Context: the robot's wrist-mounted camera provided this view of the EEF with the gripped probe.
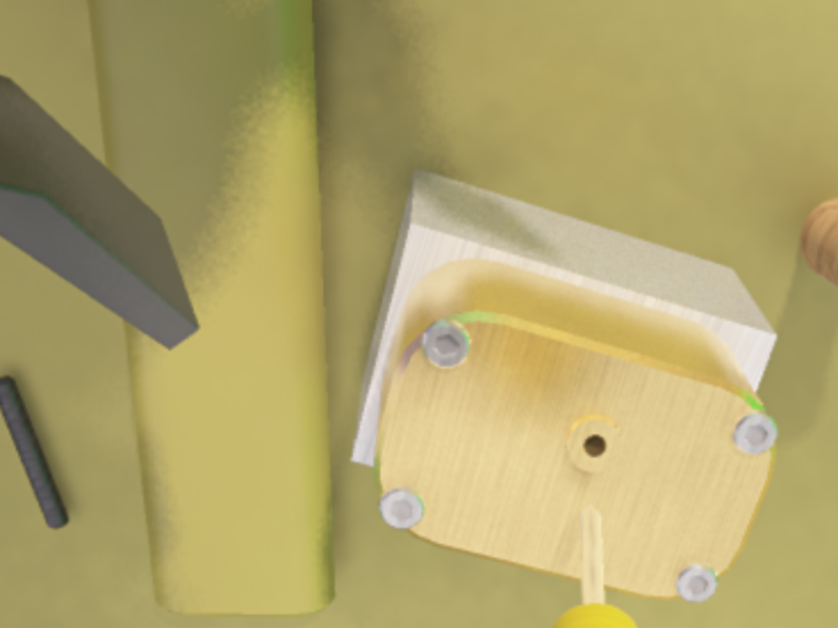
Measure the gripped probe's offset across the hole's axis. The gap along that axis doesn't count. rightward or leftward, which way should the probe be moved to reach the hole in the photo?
rightward
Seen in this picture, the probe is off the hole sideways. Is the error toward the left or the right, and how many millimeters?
Toward the left, 3 mm
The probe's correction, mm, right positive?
3 mm
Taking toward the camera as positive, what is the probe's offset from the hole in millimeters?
-8 mm
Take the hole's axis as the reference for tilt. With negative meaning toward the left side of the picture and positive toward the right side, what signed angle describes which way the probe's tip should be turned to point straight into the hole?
-4°
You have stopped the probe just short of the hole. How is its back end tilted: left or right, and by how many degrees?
Left, 4°
